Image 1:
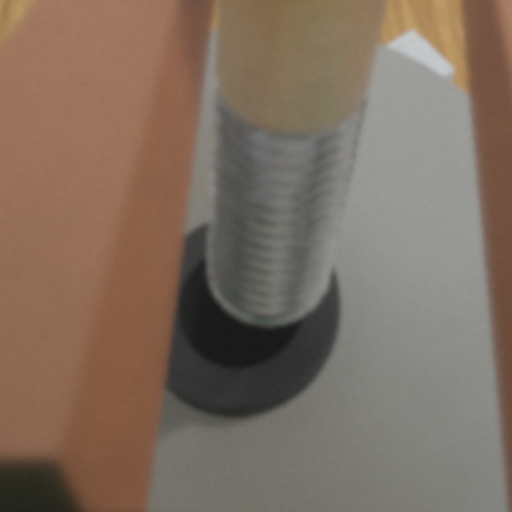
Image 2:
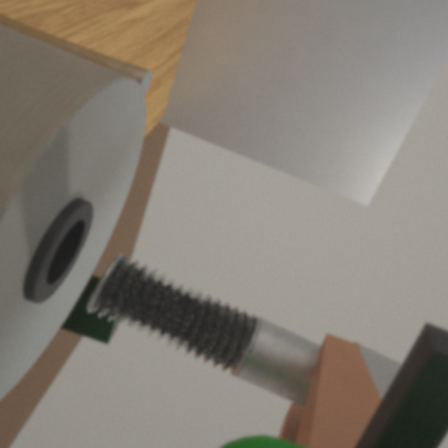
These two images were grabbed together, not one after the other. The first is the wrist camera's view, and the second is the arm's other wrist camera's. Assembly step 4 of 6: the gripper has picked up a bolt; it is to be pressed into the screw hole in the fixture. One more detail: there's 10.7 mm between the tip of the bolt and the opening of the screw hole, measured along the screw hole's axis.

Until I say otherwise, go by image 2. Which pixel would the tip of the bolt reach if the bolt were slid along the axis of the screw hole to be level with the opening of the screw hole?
(62, 265)
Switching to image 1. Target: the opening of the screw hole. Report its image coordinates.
(242, 301)
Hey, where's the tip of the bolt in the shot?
(268, 265)
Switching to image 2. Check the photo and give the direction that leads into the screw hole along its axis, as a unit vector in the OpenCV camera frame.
[-0.92, -0.38, -0.11]
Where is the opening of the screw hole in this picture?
(66, 251)
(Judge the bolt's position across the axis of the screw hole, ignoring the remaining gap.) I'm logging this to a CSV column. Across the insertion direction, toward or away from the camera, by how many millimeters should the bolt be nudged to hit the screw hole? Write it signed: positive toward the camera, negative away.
2.1
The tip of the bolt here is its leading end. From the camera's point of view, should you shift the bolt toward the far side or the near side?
The near side
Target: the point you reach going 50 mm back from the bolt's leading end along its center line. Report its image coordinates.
(282, 361)
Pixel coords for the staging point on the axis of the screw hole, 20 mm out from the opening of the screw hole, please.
(144, 280)
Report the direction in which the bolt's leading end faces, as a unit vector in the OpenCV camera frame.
[-0.88, -0.46, -0.14]
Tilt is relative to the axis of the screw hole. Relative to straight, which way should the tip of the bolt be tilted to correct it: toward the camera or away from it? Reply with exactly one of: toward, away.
away
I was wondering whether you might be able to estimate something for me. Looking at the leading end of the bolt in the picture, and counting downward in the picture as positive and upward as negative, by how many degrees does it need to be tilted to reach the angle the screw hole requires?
+4°
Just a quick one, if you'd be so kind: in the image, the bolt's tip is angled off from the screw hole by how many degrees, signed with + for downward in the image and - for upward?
-4°
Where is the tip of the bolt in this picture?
(103, 280)
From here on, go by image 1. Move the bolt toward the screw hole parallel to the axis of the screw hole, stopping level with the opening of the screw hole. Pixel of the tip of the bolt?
(271, 304)
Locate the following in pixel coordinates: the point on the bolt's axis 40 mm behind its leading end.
(294, 64)
